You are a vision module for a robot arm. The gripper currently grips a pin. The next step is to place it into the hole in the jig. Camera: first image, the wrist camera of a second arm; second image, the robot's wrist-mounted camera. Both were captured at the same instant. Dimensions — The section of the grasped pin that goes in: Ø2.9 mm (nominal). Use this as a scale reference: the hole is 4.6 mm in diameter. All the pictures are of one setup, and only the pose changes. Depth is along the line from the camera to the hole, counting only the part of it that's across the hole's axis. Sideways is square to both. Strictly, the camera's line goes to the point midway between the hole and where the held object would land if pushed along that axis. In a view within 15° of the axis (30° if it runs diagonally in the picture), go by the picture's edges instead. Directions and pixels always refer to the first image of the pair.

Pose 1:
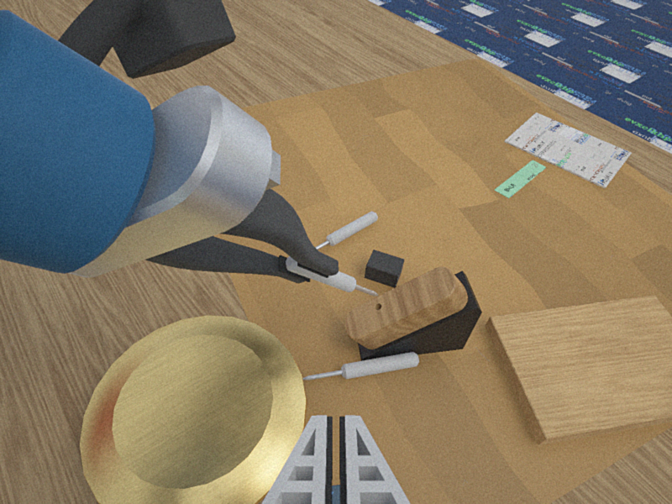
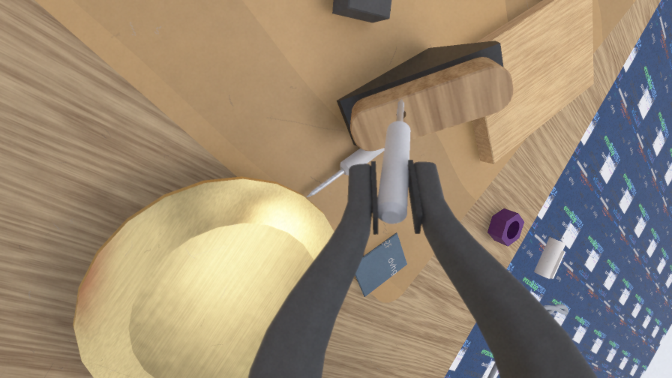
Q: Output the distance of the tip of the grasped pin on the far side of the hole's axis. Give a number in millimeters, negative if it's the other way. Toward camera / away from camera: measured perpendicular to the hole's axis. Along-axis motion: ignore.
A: 5.3
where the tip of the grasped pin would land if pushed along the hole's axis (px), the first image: (378, 295)
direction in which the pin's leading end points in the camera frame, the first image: [0.66, 0.30, 0.69]

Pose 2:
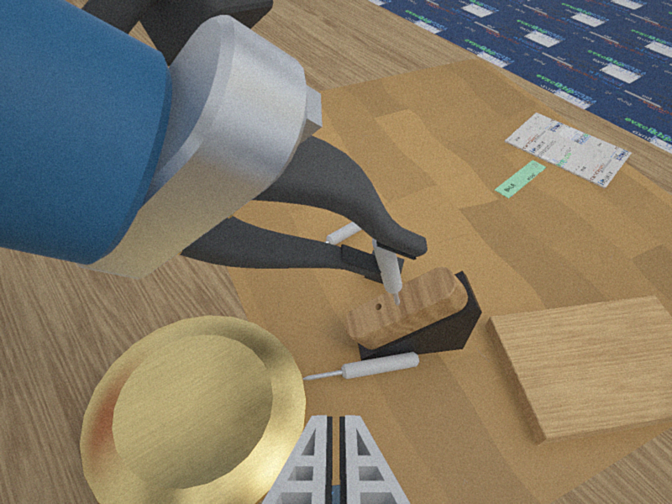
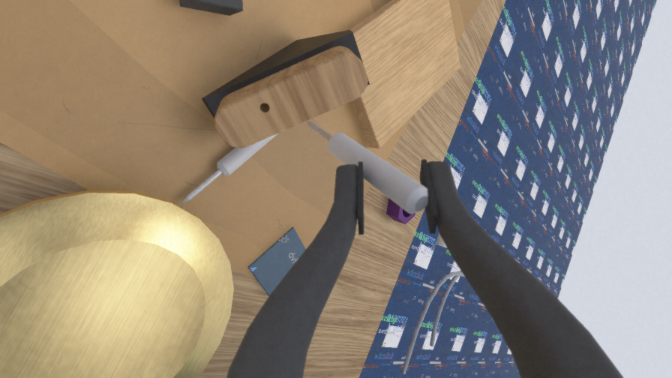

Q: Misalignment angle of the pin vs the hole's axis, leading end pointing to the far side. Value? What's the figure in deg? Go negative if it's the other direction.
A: 18

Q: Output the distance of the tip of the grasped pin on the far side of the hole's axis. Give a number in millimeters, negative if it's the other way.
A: -17.5
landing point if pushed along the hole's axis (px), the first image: (404, 311)
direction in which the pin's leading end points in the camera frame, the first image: [0.21, 0.49, 0.85]

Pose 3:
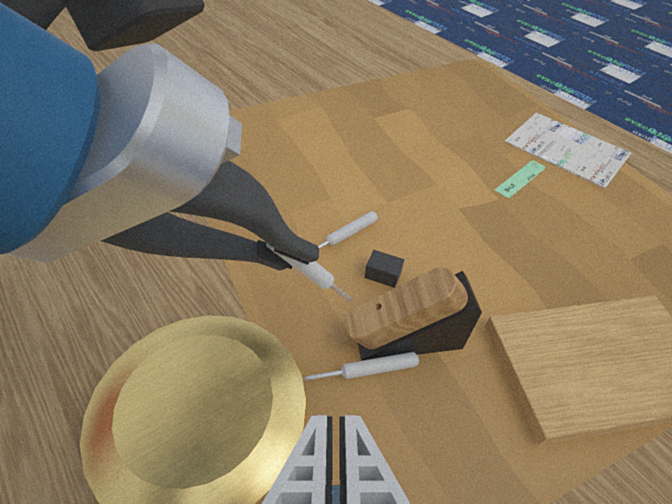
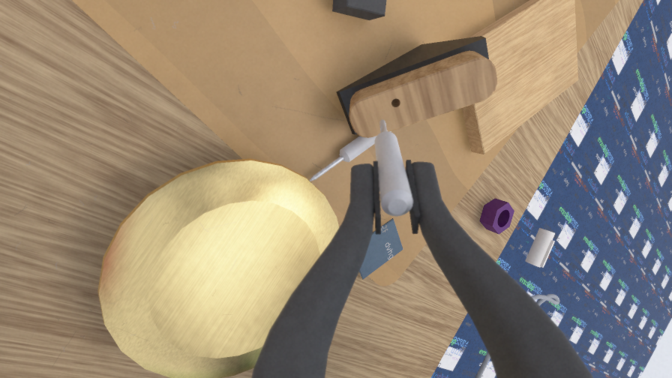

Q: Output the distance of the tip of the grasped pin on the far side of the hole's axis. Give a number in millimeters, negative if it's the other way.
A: 4.5
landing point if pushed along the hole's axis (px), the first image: (367, 312)
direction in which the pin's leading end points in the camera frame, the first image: [0.55, 0.48, 0.68]

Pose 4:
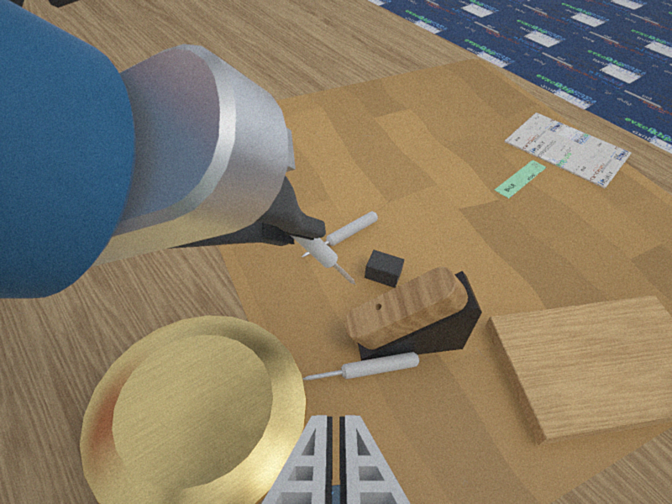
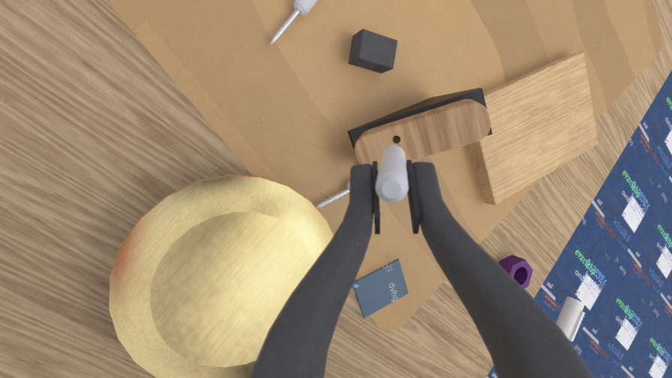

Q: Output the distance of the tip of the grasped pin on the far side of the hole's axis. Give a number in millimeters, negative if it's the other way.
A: 1.7
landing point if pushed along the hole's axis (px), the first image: (378, 303)
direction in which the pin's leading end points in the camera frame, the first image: [0.52, 0.52, 0.68]
